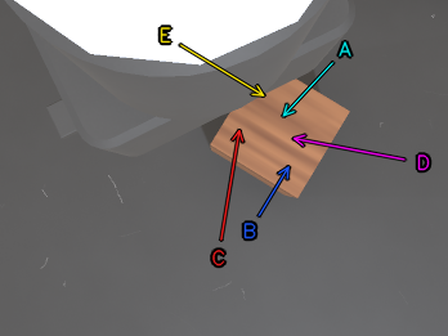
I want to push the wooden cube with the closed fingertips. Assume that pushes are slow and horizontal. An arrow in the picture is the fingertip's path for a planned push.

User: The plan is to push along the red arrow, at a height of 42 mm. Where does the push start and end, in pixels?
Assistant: From (221, 240) to (239, 130)

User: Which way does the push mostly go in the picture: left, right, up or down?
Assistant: up

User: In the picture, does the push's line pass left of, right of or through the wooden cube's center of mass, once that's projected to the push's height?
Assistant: Left of it

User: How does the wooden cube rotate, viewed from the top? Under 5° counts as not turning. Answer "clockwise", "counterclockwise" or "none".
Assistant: clockwise
